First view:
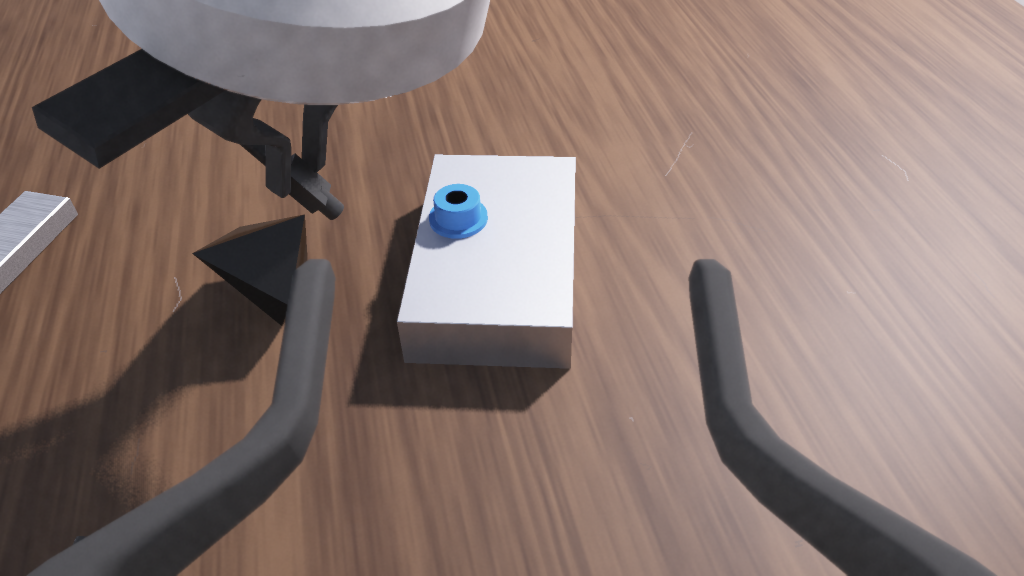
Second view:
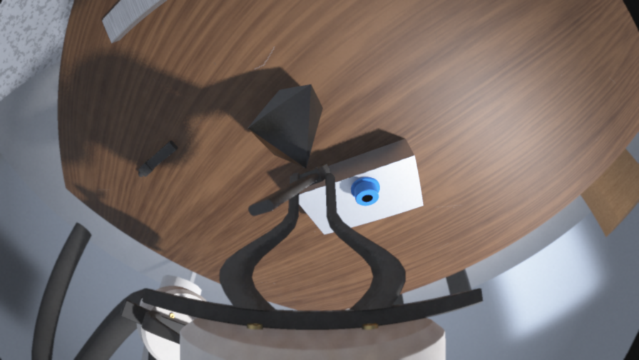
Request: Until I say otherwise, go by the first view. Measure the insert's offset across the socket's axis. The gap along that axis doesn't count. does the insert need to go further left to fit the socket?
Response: no
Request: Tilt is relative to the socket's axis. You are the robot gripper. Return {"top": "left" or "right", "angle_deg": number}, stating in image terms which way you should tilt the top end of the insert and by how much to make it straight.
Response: {"top": "right", "angle_deg": 34}
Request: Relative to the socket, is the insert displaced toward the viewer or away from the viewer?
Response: Toward the viewer
